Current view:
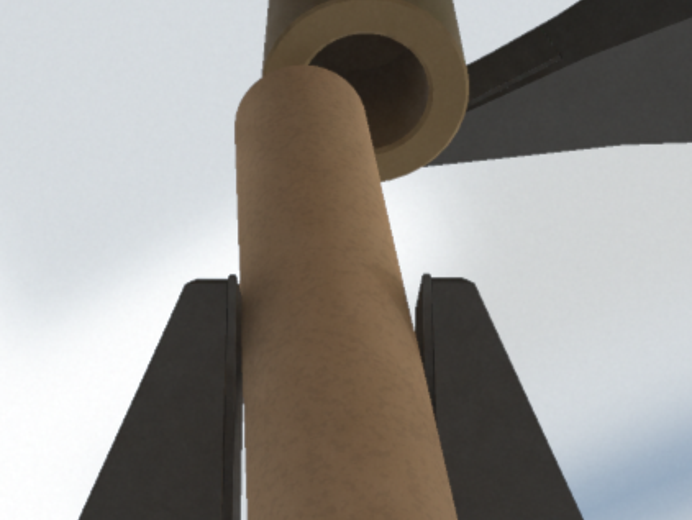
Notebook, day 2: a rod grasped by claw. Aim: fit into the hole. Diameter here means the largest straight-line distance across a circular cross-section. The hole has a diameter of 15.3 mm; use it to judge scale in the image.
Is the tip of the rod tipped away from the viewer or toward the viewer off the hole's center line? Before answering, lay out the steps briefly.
If it were straight, the rod would be seen about 28° from end-on
It's seen about 26° from end-on
Its tail end leans 28 - 26 = 2° toward the viewer, so its tip points away from the viewer
=> Away

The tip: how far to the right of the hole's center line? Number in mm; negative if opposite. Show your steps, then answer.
Tip at [300, 126], hole at [364, 95]
Gap along the axis ≈ 7.6 mm
Pushed straight in, it lands at [301, 96]
Its miss has a component of 63.1 px to the left
Scale that way ≈ 8.42 px/mm
Offset = 63.1 / 8.42 = 7.5 mm
=> -7.5

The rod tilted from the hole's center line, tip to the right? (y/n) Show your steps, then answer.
Tip at [300, 126]
50 mm back along its center line: [335, 396]
If it were straight, that would be at [290, 413]
The difference has a component of 45.2 px to the right
At about 12.16 px/mm, that's 45.2 / 12.16 = 3.7 mm
Its tail end leans asin(3.7 / 50) = 4° that way, so its tip points to the left
=> No

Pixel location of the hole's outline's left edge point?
[300, 95]

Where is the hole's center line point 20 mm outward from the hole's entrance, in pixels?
[369, 180]

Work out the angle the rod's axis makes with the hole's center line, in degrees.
5
